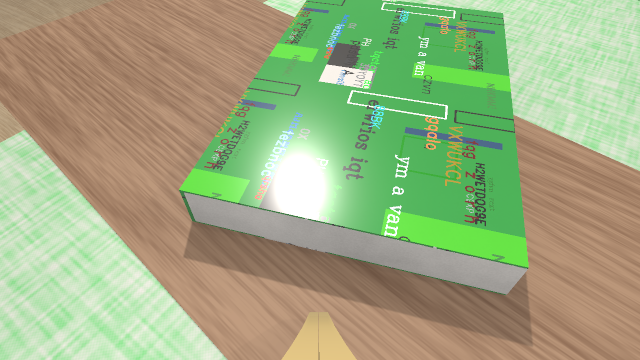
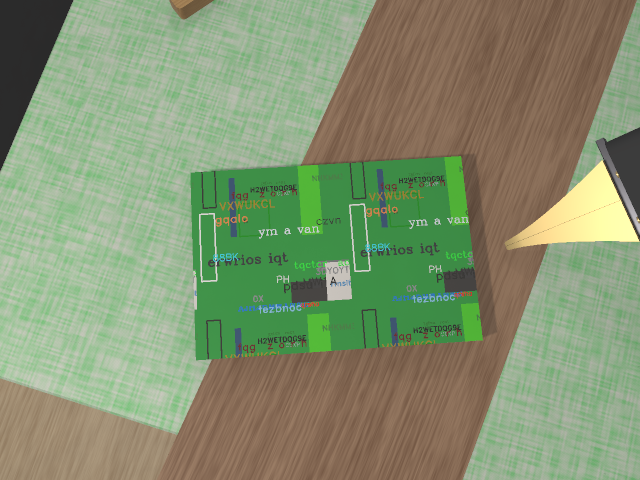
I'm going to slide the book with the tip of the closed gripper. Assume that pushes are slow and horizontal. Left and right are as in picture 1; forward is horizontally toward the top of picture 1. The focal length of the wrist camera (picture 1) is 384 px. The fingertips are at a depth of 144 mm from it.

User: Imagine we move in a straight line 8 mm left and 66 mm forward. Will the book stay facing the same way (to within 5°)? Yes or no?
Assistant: No
